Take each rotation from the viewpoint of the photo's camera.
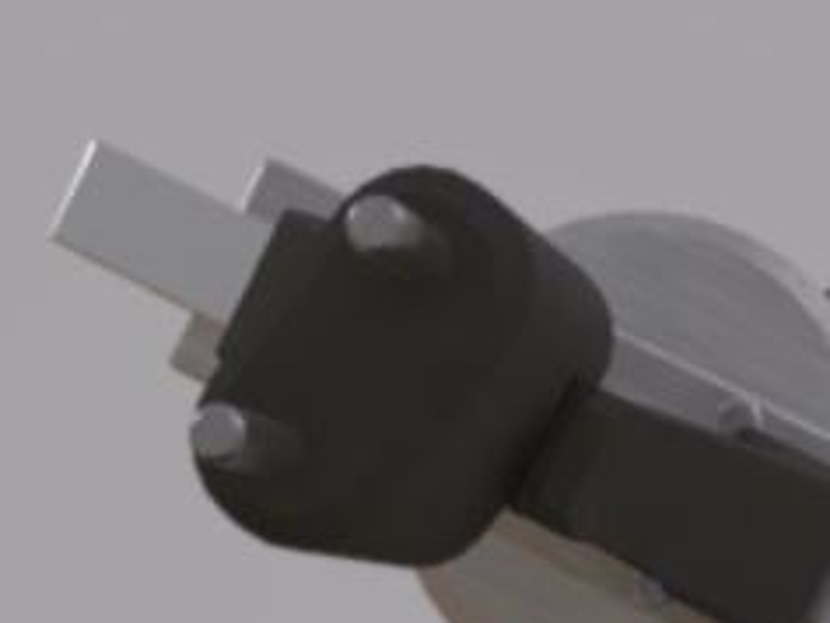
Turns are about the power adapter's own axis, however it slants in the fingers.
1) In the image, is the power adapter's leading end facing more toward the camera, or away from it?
Toward
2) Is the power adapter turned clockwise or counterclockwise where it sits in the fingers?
Clockwise
